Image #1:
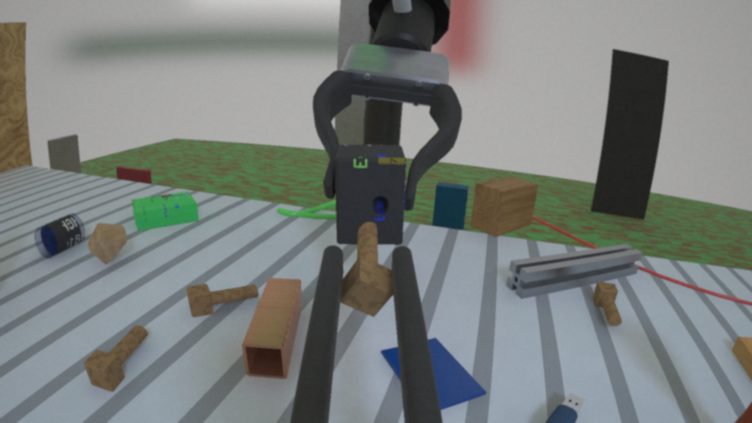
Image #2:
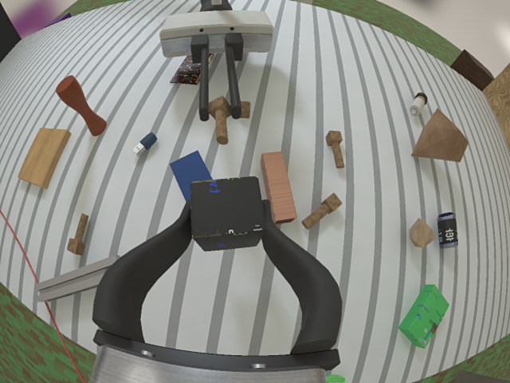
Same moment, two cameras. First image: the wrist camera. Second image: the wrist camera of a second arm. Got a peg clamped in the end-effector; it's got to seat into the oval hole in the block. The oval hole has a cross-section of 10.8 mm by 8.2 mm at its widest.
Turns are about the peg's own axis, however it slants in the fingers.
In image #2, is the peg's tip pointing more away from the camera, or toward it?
toward
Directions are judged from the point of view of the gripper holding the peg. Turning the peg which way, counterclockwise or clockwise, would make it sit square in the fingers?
counterclockwise
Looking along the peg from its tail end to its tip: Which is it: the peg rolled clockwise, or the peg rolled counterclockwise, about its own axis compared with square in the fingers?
clockwise
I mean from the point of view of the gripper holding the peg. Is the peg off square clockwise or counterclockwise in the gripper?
clockwise
